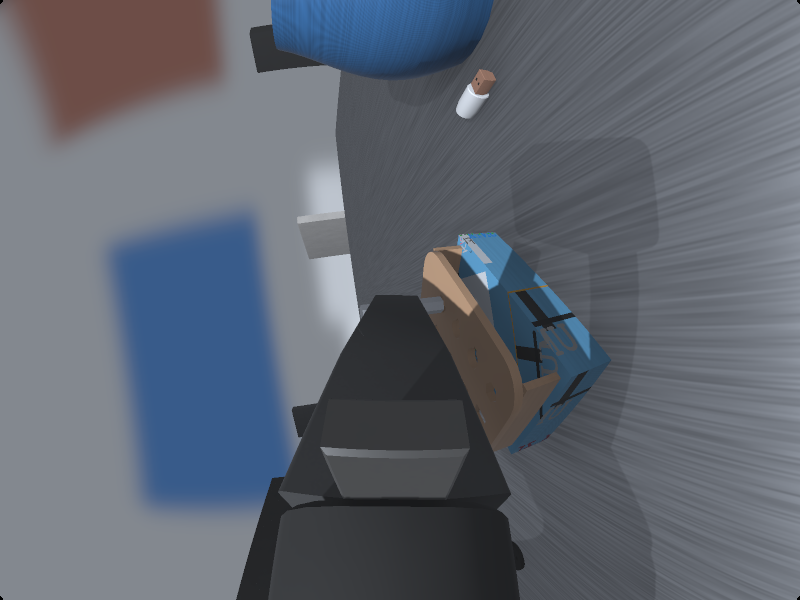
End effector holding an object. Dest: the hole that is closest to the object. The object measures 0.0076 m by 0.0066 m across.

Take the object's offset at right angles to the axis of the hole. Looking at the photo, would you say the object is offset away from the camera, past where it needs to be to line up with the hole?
No

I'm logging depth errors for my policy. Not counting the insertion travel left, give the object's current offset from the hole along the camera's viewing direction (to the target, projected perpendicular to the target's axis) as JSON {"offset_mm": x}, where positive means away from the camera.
{"offset_mm": -2.9}

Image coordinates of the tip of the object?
(440, 304)

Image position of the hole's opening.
(441, 303)

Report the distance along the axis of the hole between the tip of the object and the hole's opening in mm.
1.7 mm

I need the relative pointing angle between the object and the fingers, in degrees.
72.6°

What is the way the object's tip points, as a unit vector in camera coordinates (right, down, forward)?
[0.95, -0.10, 0.30]

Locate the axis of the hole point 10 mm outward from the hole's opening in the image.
(421, 307)

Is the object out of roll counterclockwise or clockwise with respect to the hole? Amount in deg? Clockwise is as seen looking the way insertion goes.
Unclear from this view: somewhere between 10.0° clockwise and 19.0° counterclockwise. I'd look again from closer, or from another side.

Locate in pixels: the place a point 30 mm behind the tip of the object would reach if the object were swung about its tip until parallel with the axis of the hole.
(376, 315)

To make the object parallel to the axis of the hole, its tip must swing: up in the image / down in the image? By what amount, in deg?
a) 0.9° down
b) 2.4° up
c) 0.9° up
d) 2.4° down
b
